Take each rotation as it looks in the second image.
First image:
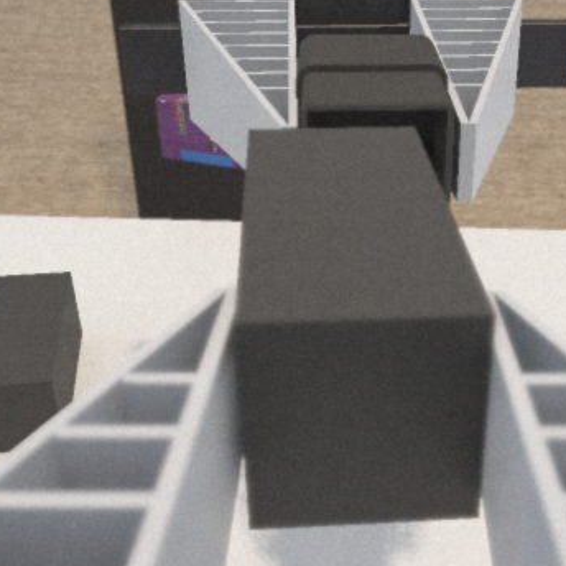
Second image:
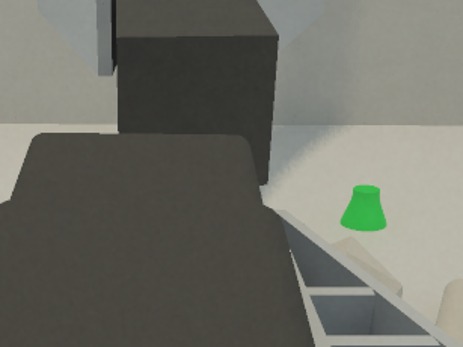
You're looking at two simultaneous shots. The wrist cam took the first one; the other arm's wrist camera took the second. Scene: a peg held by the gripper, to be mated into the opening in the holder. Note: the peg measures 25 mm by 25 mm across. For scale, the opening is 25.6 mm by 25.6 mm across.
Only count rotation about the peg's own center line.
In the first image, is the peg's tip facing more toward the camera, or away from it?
away
